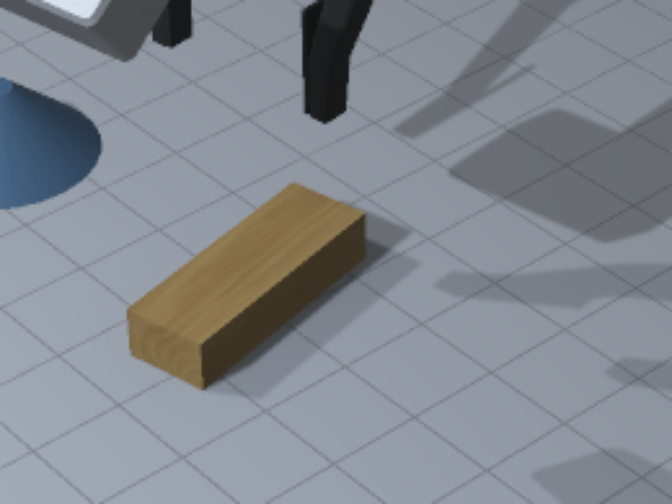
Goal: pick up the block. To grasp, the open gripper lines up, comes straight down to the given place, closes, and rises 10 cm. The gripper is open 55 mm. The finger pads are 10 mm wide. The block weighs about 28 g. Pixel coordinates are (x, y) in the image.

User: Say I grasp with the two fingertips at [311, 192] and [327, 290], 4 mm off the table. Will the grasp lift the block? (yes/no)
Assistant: no
